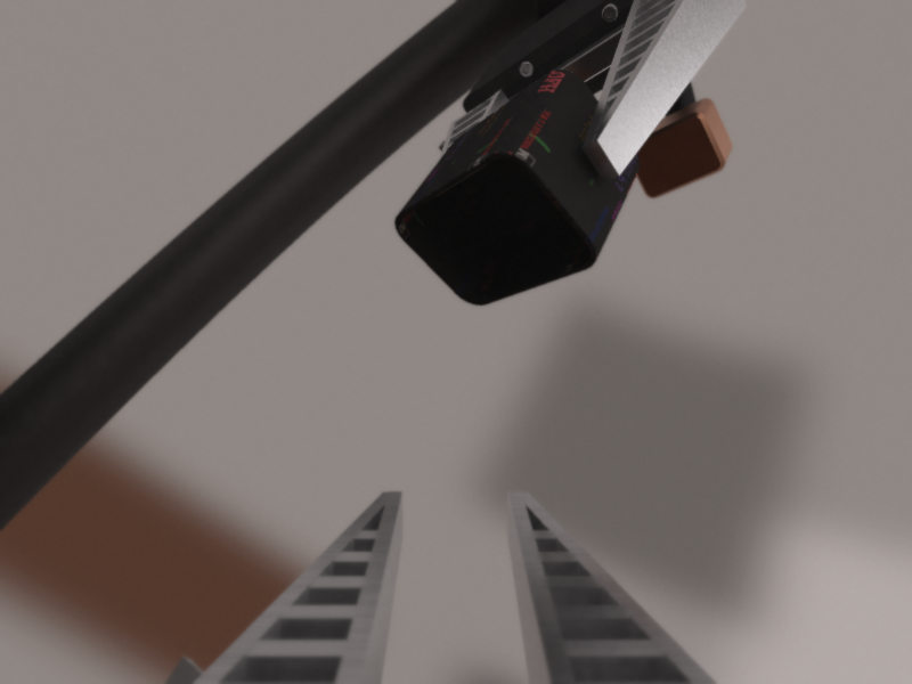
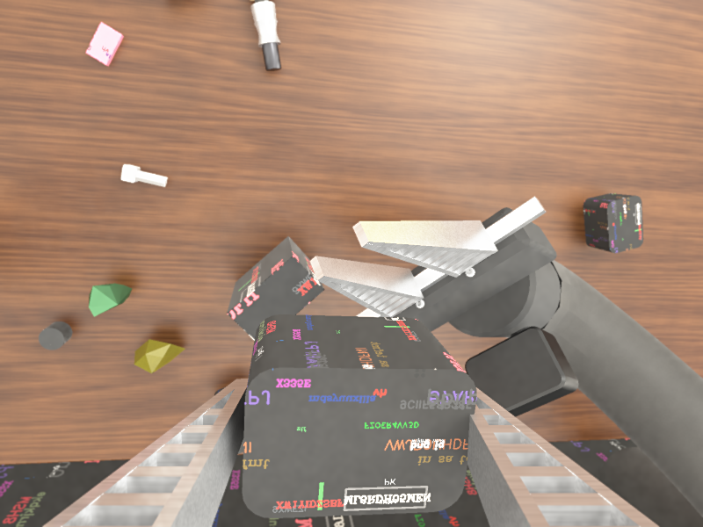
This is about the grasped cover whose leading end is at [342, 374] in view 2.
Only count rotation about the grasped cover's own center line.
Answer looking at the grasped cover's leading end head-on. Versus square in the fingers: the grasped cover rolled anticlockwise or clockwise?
anticlockwise

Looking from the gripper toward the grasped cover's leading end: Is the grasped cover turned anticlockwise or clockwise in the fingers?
clockwise

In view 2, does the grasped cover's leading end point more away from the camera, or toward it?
away

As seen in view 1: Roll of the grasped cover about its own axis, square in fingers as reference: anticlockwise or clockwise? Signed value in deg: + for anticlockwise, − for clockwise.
4
